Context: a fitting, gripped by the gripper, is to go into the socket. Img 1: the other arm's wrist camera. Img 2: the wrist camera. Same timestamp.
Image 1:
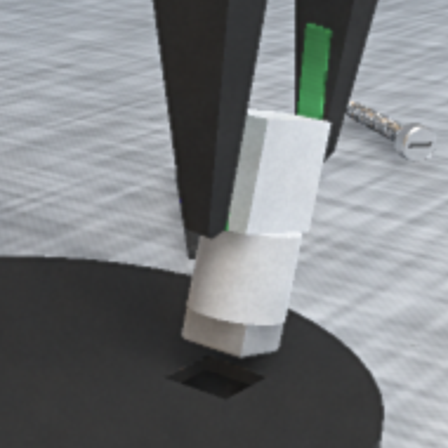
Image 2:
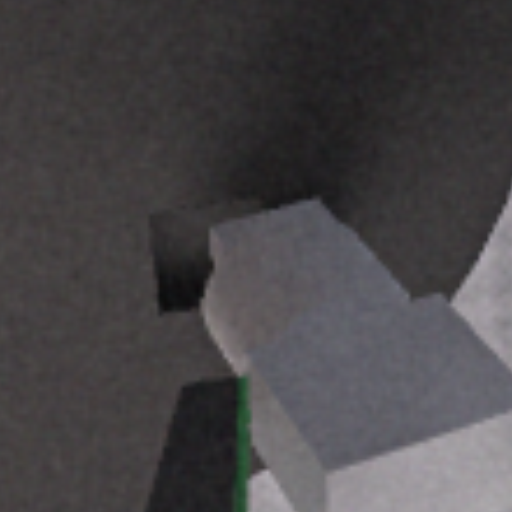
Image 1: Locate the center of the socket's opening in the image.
[216, 376]
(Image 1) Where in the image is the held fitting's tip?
[229, 344]
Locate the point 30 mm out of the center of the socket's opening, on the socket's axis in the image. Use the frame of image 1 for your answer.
[226, 225]
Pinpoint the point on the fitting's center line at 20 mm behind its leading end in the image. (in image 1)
[249, 242]
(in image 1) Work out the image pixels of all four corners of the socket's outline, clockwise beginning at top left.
[164, 377], [207, 355], [267, 376], [225, 399]
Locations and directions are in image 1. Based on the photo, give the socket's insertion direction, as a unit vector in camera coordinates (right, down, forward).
[-0.02, 0.93, 0.36]
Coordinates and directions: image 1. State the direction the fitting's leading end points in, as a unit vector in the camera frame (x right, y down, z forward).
[-0.16, 0.97, 0.21]
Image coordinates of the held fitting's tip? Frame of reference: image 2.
[265, 259]
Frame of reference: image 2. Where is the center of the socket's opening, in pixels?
[212, 256]
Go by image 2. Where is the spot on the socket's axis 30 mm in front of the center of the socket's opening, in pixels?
[252, 409]
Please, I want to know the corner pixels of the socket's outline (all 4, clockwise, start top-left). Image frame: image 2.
[150, 214], [266, 197], [272, 296], [160, 313]
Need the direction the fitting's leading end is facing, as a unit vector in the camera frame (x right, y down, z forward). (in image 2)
[-0.41, -0.31, 0.86]
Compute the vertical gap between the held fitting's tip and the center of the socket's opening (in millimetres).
4
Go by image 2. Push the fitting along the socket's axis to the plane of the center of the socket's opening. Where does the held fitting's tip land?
[259, 240]
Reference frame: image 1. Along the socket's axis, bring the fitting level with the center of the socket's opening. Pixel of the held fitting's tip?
[228, 365]
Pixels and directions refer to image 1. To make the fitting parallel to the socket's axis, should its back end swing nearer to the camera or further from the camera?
nearer
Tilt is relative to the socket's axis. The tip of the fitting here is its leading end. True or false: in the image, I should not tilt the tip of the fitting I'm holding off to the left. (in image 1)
True
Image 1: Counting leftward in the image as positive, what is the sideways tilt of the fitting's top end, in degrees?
-7°
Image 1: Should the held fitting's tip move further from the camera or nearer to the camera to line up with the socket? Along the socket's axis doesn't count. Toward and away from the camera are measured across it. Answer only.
nearer
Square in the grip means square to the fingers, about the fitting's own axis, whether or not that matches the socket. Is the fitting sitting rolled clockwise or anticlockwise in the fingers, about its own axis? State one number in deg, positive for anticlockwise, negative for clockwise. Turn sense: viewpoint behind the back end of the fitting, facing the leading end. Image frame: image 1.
1
